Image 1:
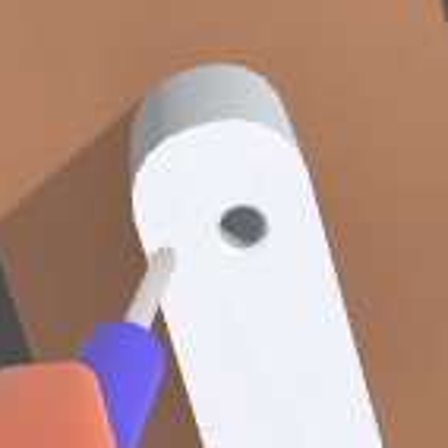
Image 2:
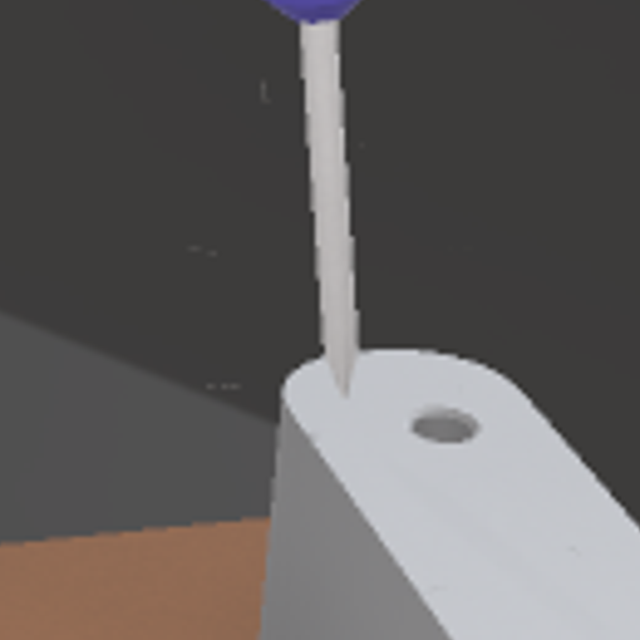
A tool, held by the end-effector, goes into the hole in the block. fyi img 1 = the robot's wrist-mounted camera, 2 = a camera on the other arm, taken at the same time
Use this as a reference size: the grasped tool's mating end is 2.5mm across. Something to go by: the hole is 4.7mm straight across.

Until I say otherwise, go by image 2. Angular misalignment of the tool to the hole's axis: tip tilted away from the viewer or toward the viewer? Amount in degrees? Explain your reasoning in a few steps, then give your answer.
If it were straight, the tool would be seen about 63° from end-on
It's seen about 62° from end-on
Its rear end leans 63 - 62 = 1° toward the viewer, so its tip points away from the viewer
Answer: away, 1°
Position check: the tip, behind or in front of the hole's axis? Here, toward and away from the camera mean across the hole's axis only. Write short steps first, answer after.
Image 2: tip at (344, 396), hole at (442, 424)
Image 1: tip at (170, 247), hole at (241, 229)
Let g be the gap along the axis, d the offset away from image 2's camera, and s the offset to the right in image 2
s ≈ -7.4 mm
In image 2 it looks 1.1 mm out along the axis: 0.89 g + 0.46 d + 0.01 s = 1.1
In image 1 it looks 0.3 mm out along the axis: 0.32 g - 0.89 d + 0.33 s = 0.3
Solving: g = 2.5 mm, d = -2.2 mm
Answer: in front
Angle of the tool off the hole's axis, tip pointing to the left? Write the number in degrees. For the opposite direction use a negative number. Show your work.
Tip at (344, 396)
20 mm back along its center line: (326, 143)
If it were straight, that would be at (372, 143)
The difference has a component of 45.6 px to the left
At about 14.38 px/mm, that's 45.6 / 14.38 = 3.2 mm
Its rear end leans asin(3.2 / 20) = 9° that way, so its tip points to the right
Answer: -9
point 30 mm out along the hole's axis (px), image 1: (263, 333)
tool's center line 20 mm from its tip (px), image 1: (141, 313)
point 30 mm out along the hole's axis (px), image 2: (492, 44)
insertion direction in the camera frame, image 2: [-0.11, 0.82, 0.56]
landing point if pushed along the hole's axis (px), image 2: (341, 426)
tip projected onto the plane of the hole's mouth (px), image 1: (169, 239)
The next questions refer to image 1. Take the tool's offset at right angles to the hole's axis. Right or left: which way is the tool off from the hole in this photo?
It's off to the left.
